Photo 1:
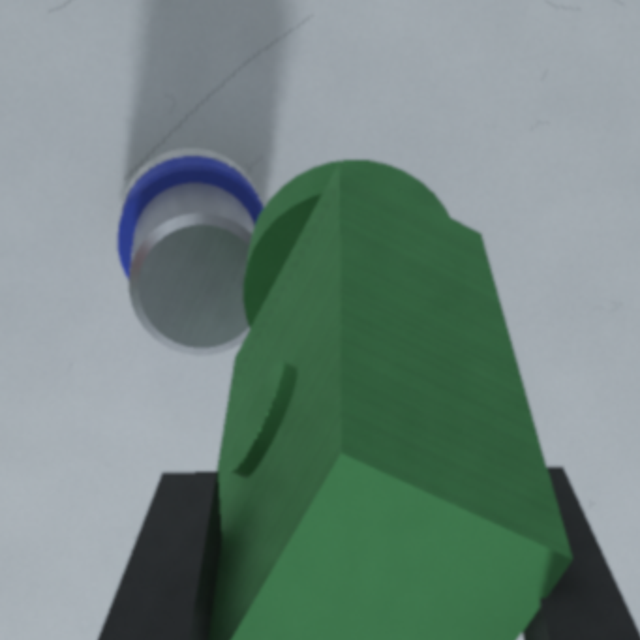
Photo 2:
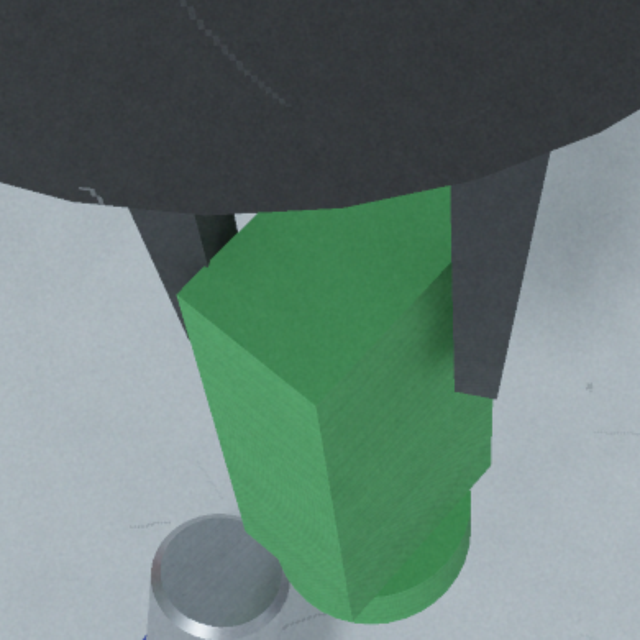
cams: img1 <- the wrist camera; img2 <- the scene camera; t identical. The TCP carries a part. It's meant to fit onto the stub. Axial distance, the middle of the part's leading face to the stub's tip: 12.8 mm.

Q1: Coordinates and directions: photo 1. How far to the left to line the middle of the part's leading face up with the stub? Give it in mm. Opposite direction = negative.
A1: 18.0

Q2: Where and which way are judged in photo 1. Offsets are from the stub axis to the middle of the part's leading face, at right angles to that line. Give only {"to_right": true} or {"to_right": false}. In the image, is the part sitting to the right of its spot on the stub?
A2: {"to_right": true}

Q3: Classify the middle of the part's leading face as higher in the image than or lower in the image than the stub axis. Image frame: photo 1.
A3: higher

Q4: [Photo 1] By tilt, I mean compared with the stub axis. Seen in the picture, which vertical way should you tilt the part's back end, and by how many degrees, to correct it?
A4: Up, 10.4°

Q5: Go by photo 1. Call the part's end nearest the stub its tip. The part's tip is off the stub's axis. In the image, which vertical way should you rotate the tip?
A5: Down

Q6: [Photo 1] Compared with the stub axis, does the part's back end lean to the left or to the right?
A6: left

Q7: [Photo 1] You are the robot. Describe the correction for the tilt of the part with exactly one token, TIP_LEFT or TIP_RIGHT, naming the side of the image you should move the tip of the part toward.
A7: TIP_LEFT

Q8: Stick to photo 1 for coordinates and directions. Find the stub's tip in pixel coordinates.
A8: [201, 287]

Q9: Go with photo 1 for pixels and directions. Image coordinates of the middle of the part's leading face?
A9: [354, 261]

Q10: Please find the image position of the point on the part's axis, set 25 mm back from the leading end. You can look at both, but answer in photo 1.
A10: [357, 345]

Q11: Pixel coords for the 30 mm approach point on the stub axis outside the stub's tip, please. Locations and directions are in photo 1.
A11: [209, 339]

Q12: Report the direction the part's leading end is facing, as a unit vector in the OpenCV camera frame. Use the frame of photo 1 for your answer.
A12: [-0.01, -0.43, 0.90]

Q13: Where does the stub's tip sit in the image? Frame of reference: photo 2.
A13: [221, 571]

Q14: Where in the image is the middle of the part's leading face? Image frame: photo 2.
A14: [372, 529]

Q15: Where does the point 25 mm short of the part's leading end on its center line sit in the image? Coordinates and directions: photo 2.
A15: [363, 458]

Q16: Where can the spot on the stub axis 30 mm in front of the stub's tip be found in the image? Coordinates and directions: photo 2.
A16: [235, 459]

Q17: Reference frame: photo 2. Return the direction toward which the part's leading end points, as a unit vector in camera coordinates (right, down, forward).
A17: [0.05, 0.46, 0.89]

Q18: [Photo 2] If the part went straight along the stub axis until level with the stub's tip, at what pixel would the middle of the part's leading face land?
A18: [361, 574]

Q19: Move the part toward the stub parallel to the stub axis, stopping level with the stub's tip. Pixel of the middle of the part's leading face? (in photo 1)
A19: [341, 244]
